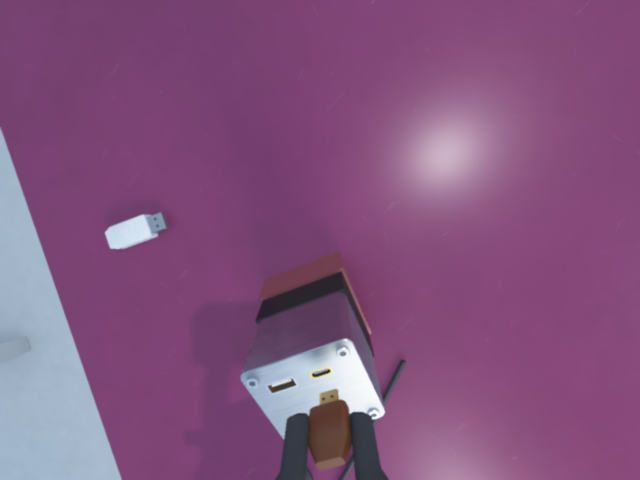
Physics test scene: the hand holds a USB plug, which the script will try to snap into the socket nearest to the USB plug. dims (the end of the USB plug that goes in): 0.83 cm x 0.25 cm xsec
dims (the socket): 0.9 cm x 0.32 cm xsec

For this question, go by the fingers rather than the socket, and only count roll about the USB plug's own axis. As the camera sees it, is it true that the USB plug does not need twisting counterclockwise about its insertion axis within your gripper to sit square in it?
Yes

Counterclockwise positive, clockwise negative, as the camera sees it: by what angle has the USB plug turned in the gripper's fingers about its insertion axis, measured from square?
20°

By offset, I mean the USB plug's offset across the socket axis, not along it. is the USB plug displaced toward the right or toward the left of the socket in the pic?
toward the right

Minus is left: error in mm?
3.2 mm
